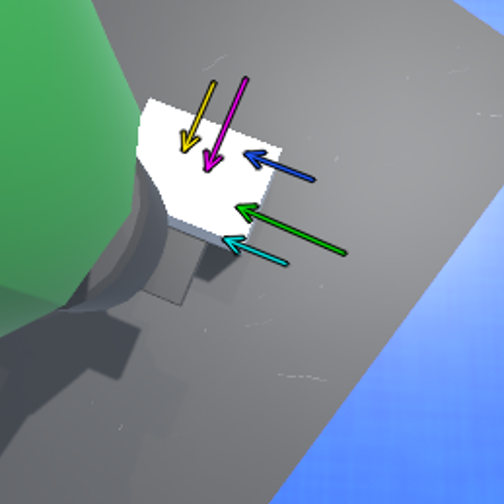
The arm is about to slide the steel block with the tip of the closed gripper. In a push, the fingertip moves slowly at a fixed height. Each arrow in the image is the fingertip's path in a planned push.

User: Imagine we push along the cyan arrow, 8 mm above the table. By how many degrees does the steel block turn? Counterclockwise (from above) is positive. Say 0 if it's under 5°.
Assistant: -8
